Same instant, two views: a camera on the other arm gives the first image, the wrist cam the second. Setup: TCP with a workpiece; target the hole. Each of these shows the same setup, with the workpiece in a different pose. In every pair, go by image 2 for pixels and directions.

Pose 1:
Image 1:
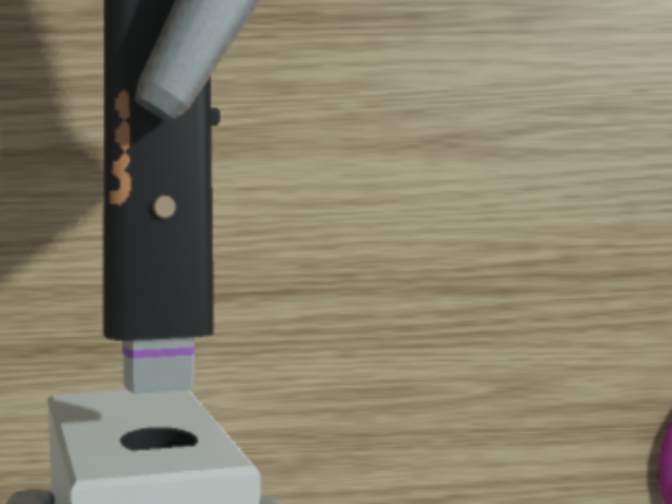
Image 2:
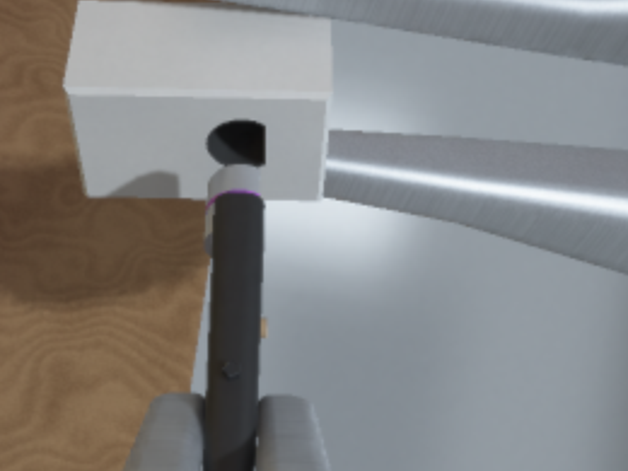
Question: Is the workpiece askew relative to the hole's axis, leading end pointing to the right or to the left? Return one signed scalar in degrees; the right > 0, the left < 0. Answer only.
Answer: 0
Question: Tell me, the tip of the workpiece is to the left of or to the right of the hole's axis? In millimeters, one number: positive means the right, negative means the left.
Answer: 0.0
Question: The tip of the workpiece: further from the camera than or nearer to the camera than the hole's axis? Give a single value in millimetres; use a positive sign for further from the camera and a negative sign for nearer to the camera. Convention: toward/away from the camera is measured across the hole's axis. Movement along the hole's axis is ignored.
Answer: 0.0
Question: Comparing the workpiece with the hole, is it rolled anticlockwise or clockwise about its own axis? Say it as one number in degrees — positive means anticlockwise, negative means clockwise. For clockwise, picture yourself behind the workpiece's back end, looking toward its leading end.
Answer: 0
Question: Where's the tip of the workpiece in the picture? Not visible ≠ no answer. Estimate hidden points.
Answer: [241, 185]
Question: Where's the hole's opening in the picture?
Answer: [242, 145]
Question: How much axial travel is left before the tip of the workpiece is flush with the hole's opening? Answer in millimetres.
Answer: 6.6 mm

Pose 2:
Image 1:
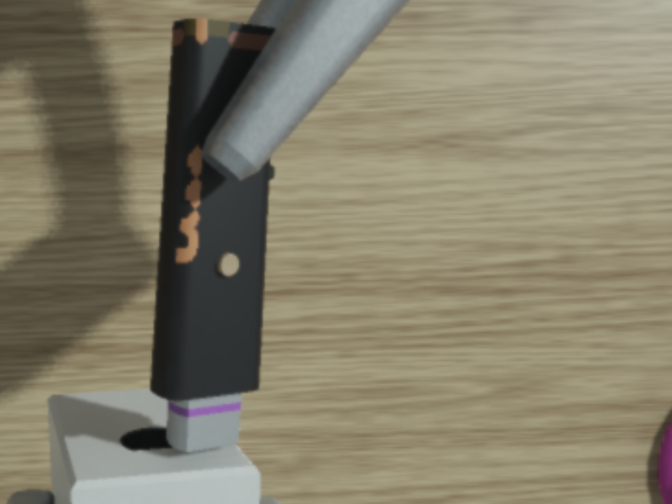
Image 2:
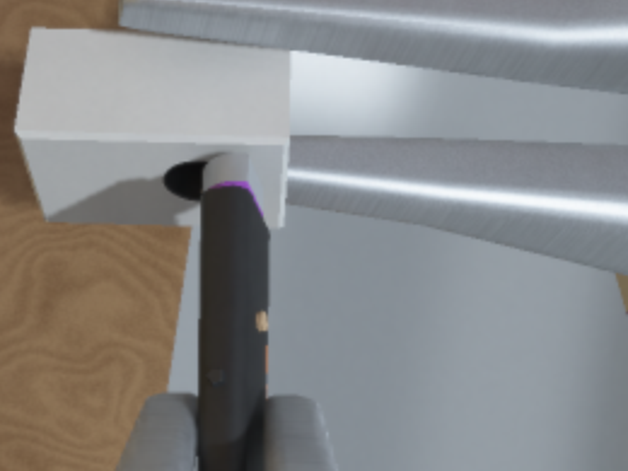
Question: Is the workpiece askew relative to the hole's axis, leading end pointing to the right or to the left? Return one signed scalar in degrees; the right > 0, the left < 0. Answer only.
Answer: -1
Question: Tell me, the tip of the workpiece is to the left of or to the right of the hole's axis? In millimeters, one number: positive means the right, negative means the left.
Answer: 4.4
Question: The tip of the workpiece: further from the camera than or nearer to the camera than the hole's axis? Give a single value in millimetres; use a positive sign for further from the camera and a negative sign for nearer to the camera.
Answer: -4.2
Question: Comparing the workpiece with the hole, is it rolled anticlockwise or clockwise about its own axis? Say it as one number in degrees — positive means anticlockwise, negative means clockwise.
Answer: 16
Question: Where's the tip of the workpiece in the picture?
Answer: [236, 172]
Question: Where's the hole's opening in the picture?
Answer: [200, 181]
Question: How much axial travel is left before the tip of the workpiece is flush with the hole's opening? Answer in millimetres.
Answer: 1.1 mm

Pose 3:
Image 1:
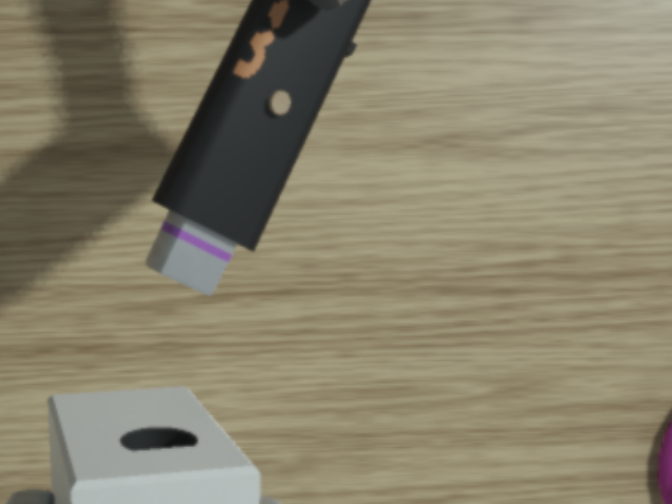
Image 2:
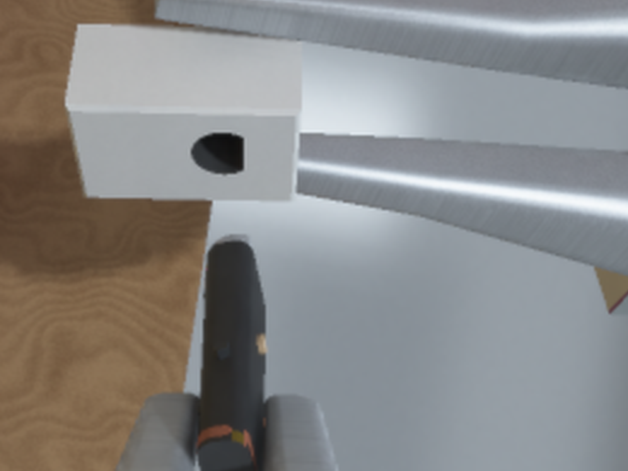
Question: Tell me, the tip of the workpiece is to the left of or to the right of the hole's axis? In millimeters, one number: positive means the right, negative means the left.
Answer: 2.6
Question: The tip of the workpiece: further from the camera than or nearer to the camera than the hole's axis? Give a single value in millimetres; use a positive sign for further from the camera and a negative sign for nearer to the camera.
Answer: -1.7
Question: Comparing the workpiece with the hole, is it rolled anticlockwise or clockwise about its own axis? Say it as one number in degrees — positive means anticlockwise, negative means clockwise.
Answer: 11
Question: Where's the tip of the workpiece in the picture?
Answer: [237, 259]
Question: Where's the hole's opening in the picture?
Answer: [223, 154]
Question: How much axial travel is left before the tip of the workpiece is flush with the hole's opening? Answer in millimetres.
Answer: 19.1 mm

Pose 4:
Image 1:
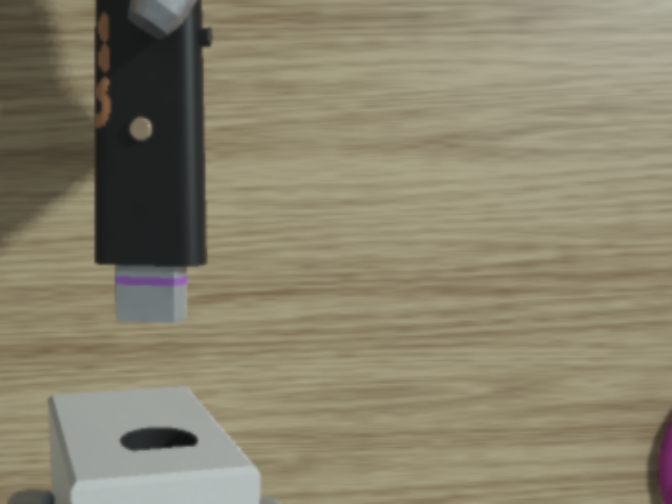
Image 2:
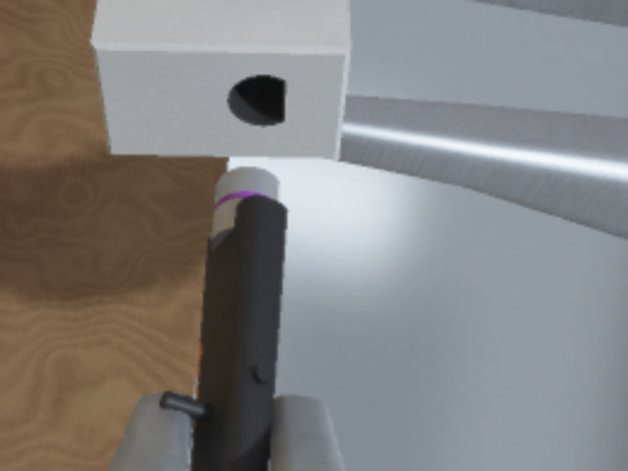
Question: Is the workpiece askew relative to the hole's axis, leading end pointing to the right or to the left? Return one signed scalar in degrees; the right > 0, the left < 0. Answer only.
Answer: 2
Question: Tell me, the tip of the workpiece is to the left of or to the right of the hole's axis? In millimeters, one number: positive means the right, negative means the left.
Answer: -1.3
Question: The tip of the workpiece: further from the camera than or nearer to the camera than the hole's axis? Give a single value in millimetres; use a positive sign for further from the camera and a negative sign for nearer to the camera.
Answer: 0.6
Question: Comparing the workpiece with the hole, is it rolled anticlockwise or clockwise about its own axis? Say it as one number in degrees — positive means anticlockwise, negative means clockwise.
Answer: -28
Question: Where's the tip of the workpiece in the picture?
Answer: [249, 187]
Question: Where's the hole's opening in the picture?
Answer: [263, 101]
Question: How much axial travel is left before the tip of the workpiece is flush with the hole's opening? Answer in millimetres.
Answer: 14.2 mm
